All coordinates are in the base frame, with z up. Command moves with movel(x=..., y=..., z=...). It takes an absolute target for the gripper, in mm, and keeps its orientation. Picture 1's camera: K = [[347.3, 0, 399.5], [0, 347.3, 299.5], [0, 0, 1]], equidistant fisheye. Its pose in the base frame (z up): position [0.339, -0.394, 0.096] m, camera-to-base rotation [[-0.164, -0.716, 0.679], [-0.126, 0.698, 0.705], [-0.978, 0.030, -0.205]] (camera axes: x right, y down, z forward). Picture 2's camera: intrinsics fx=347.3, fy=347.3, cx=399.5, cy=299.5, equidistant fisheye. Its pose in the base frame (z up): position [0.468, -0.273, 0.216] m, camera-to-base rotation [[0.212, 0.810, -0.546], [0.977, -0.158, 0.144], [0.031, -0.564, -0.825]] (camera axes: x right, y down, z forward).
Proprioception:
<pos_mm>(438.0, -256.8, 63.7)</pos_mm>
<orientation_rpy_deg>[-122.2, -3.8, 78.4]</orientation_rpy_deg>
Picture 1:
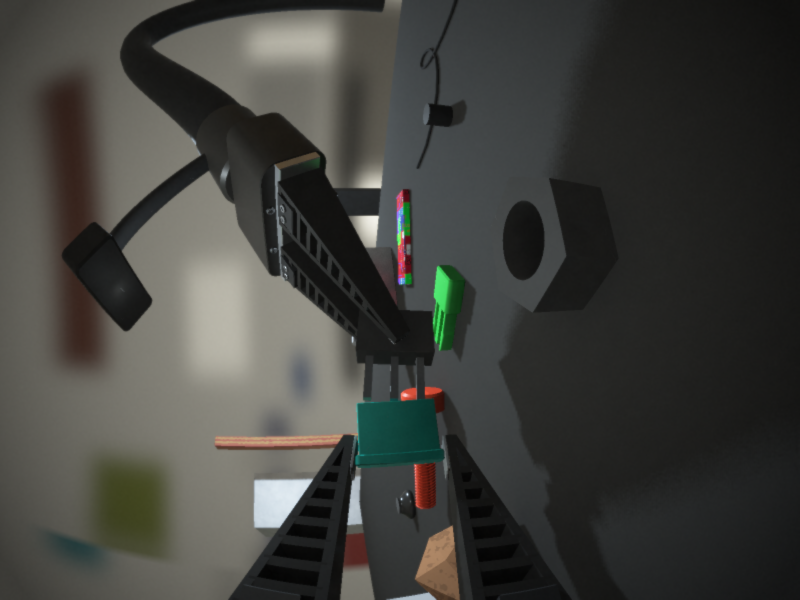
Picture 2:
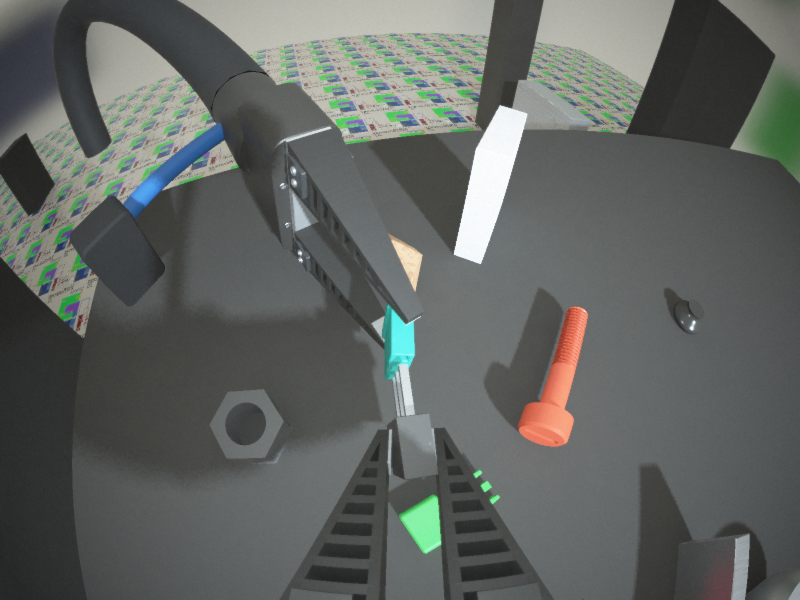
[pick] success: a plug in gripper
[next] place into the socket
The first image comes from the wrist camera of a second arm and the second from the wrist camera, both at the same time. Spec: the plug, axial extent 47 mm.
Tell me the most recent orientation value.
[-122.2, -3.8, 78.4]
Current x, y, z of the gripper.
(438.0, -256.8, 63.7)
